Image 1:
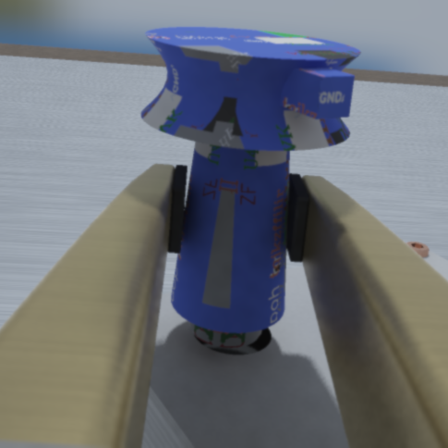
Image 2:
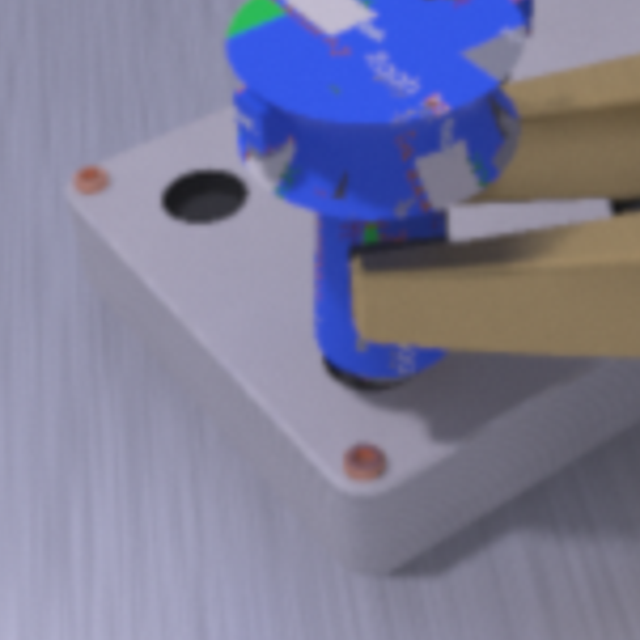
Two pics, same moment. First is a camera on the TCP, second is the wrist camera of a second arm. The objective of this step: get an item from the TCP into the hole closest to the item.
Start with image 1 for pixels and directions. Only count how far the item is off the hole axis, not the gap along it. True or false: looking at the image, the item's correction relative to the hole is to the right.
True
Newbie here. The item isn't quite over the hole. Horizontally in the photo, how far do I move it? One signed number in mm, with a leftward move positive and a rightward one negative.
-2 mm
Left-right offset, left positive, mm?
2 mm
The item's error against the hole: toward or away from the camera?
Toward
